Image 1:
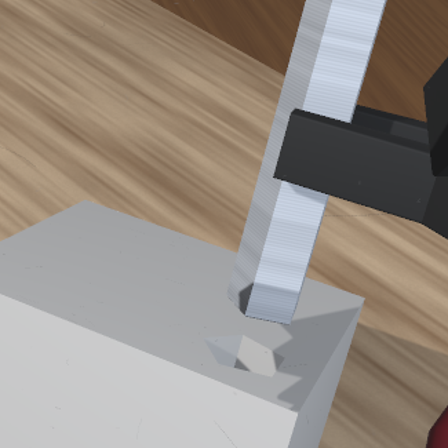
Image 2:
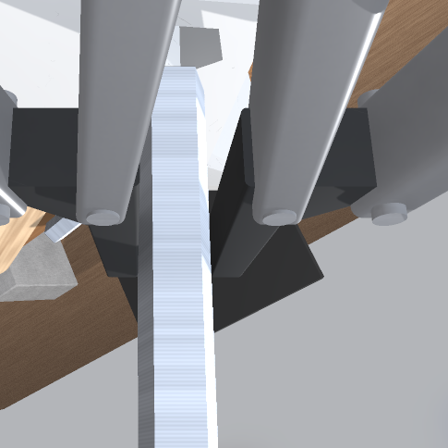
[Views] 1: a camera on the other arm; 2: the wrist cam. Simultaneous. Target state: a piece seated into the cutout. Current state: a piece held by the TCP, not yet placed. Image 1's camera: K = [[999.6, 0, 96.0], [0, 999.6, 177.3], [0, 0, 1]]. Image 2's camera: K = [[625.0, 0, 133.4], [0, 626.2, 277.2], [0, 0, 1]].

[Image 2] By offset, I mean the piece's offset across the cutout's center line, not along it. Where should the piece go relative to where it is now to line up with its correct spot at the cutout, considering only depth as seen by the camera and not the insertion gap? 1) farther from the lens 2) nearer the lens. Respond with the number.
1
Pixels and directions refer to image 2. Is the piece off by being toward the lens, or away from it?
Toward the lens, 1.0 mm.
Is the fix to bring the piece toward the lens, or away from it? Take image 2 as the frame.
Away from the lens, 1.0 mm.
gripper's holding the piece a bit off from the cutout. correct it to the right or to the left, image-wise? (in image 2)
to the right
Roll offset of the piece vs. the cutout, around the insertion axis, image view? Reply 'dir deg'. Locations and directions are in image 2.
ccw 6
